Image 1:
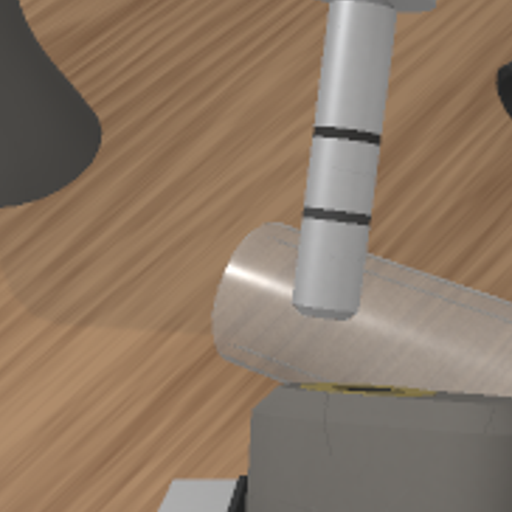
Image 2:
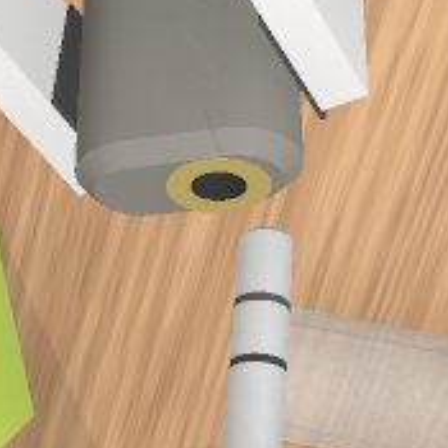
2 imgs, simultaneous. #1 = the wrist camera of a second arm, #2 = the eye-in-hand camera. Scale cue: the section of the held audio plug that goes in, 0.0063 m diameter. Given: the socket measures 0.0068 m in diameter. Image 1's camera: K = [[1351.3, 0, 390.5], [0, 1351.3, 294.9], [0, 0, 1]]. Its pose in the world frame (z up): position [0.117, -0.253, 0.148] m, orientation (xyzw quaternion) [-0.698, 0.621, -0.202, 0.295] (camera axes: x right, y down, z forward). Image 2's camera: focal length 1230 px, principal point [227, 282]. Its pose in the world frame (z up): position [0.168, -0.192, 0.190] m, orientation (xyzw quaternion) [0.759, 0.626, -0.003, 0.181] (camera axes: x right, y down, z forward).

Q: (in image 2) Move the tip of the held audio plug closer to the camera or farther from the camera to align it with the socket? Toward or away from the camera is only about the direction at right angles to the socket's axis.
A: Closer

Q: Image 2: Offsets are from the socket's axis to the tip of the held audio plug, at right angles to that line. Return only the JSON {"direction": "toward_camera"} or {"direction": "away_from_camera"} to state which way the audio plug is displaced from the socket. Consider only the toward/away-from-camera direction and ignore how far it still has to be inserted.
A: {"direction": "away_from_camera"}

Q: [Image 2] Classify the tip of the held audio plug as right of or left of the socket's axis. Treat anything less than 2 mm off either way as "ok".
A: Right

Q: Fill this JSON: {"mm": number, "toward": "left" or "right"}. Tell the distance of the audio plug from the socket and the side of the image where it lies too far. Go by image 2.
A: {"mm": 5.5, "toward": "right"}
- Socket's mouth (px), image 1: [368, 389]
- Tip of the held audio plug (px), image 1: [324, 317]
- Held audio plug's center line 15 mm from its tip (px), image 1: [344, 158]
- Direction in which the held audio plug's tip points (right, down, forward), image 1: [-0.13, 0.99, 0.04]
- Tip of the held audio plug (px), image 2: [266, 235]
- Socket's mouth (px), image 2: [218, 186]
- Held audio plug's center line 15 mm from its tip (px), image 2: [259, 352]
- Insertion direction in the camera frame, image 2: [-0.01, -0.90, 0.45]
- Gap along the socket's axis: 6.3 mm
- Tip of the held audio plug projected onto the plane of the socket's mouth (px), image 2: [265, 189]
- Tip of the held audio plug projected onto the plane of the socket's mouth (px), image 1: [320, 384]
